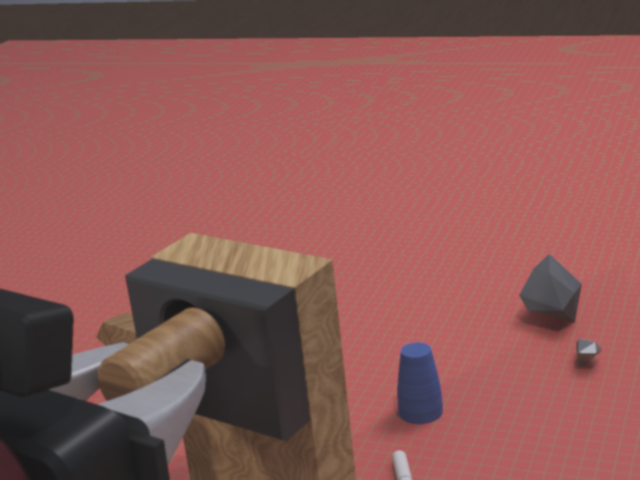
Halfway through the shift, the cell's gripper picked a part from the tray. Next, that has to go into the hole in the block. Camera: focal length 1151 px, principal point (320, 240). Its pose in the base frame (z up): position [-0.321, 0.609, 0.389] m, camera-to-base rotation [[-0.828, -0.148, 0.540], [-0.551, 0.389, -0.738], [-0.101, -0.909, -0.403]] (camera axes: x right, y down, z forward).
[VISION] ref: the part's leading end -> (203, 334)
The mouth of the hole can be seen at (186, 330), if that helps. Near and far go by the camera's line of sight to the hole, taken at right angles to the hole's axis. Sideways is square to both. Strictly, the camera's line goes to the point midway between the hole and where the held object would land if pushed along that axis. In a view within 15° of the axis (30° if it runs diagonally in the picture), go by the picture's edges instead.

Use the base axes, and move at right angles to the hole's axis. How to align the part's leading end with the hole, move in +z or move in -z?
-z
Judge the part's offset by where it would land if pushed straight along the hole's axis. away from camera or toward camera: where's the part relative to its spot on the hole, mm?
toward camera, 12.5 mm
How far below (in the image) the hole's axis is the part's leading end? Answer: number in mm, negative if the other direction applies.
6.0
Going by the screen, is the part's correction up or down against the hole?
The correction is up on the screen.
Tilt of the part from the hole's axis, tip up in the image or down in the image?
down
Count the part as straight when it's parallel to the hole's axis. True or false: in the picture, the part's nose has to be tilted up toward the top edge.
True
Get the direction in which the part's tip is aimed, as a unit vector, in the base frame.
[0.00, -1.00, -0.05]
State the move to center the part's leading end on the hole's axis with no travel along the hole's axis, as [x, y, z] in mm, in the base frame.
[13.6, 0.0, -2.7]
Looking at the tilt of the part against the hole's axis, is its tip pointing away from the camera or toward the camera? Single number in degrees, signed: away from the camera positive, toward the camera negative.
2
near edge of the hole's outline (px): (203, 318)
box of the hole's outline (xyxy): [161, 301, 211, 358]
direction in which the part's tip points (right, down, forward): [0.55, -0.34, 0.76]
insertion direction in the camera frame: [0.55, -0.39, 0.74]
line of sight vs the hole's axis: 50°
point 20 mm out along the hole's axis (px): (158, 350)
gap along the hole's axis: 3.5 mm
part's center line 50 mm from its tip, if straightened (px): (130, 386)
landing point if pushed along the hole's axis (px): (208, 331)
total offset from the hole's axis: 13.9 mm
